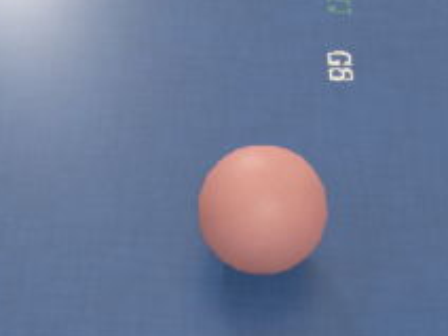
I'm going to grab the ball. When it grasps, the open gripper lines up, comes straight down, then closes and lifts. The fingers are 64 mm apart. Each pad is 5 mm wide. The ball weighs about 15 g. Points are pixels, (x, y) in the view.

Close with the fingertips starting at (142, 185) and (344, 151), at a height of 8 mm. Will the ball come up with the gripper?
No
